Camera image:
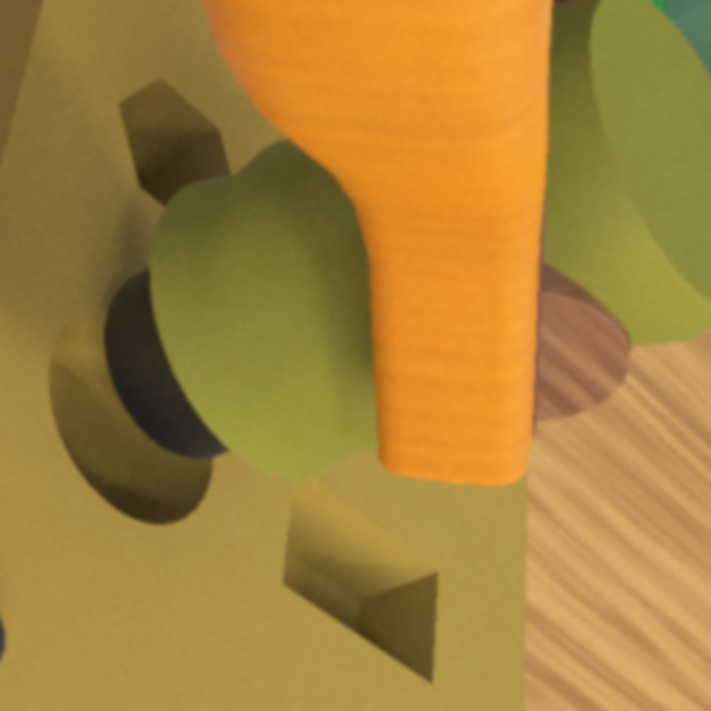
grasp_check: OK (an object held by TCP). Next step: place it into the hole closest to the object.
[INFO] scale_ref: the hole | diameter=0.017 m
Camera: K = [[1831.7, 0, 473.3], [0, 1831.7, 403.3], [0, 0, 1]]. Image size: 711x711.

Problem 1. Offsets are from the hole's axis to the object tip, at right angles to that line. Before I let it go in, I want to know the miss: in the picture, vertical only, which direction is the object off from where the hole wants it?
Up
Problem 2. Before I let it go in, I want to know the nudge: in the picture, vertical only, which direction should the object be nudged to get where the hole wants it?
Down
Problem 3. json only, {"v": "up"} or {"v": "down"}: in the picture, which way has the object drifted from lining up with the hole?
{"v": "up"}
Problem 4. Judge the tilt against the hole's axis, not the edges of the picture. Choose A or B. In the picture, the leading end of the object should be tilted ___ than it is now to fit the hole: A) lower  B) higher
A
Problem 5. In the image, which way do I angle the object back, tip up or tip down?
Tip down
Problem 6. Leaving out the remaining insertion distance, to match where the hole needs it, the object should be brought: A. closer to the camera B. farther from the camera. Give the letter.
A
